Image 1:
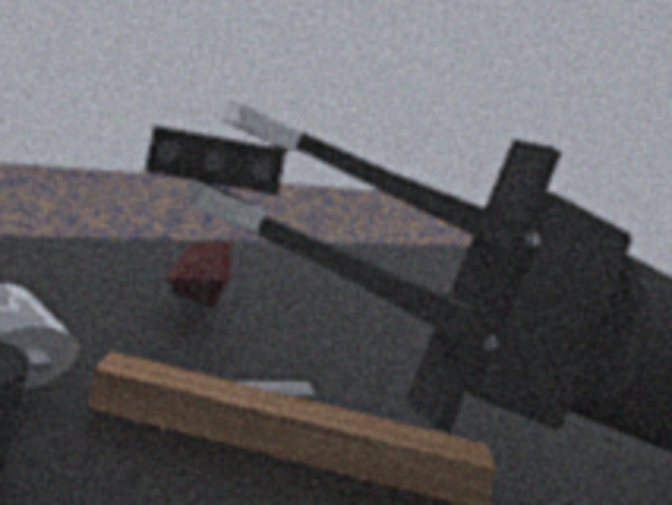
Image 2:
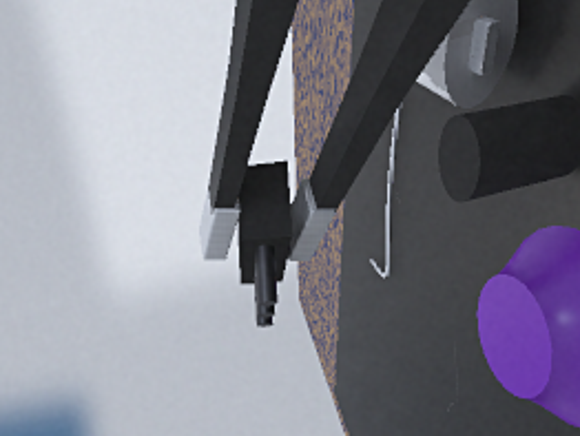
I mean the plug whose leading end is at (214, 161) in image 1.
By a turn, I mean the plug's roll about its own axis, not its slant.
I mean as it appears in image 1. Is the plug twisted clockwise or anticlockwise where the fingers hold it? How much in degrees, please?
Anticlockwise, 15 deg
